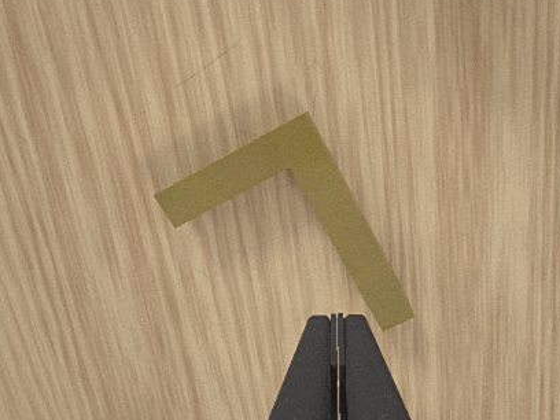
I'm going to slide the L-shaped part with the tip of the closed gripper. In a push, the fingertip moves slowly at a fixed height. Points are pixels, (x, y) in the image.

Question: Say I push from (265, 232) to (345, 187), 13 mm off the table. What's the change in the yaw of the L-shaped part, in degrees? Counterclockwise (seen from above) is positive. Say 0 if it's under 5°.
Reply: 0
